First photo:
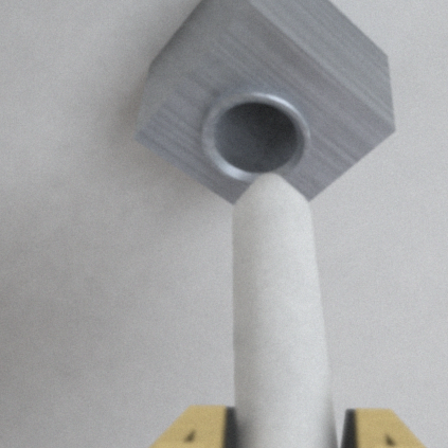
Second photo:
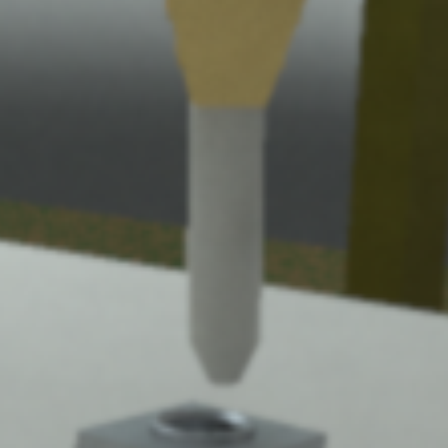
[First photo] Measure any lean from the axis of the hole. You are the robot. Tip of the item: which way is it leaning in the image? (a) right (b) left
b
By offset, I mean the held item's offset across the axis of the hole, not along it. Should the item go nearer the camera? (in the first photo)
Yes
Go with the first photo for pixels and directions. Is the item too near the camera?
No
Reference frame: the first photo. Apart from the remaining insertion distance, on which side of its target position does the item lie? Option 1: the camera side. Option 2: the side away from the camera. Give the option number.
2
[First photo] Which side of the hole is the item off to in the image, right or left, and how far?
Right, 3 mm
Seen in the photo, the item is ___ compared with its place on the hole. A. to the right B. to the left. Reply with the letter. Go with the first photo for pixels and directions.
A
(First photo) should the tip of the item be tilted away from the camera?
no
